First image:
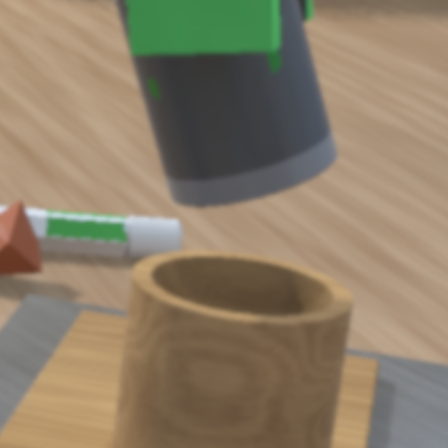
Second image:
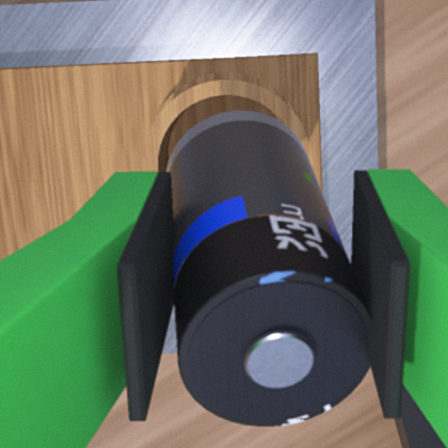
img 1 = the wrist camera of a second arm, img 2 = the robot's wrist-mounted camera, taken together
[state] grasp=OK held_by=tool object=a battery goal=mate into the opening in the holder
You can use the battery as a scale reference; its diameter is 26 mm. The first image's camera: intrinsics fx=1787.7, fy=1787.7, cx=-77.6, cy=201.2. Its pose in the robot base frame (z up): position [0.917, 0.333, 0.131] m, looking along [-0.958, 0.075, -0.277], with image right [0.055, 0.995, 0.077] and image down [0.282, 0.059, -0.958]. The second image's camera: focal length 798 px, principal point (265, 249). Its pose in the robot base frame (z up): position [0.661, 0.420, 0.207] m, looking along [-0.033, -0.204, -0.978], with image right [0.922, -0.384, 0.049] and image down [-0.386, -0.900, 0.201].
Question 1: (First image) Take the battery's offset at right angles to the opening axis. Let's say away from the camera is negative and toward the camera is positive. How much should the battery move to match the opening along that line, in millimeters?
-1.8 mm
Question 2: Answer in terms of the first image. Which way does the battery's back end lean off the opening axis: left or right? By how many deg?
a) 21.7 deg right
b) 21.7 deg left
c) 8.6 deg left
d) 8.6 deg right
b
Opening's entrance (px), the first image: (241, 284)
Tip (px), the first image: (253, 177)
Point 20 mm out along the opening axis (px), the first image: (258, 161)
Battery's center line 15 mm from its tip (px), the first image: (228, 84)
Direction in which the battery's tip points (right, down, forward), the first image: [0.30, 0.93, 0.23]
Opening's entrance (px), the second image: (228, 166)
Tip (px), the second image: (238, 176)
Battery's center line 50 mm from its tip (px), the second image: (278, 356)
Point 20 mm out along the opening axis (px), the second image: (228, 177)
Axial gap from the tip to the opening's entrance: 17.9 mm
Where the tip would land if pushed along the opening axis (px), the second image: (236, 166)
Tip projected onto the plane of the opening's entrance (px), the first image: (239, 287)
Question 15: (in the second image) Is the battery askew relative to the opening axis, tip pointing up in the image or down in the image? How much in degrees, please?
Up, 21.2 deg
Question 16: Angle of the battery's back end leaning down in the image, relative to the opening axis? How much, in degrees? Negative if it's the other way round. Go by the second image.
+21.2
